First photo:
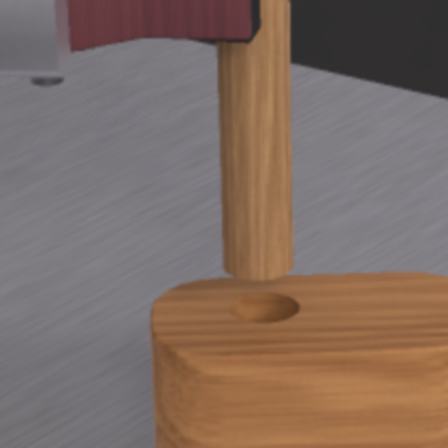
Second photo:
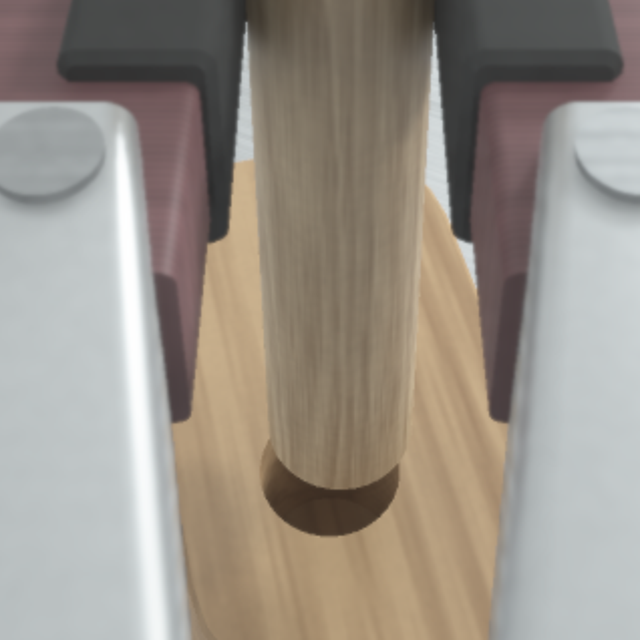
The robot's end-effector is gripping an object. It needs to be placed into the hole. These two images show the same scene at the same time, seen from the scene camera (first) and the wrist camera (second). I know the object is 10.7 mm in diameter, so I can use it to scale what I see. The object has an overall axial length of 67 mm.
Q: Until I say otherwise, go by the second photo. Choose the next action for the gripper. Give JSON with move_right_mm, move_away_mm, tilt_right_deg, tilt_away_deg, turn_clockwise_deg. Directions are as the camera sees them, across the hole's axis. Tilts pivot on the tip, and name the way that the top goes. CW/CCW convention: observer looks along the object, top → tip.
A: {"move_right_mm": -0.8, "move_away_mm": 0.6, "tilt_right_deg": 0, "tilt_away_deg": 0, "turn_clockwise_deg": 0}
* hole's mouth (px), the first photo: x=264, y=307
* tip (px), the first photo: x=258, y=265
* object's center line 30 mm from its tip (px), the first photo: x=254, y=80
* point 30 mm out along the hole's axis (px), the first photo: x=260, y=125
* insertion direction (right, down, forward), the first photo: [-0.01, 0.91, 0.42]
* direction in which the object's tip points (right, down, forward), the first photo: [-0.01, 0.91, 0.42]
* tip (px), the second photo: x=340, y=422
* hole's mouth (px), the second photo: x=329, y=468
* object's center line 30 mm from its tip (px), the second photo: x=340, y=144
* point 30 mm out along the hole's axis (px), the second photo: x=327, y=215
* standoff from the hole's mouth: 7.4 mm
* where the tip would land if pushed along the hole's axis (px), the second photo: x=340, y=476
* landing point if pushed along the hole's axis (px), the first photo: x=259, y=309
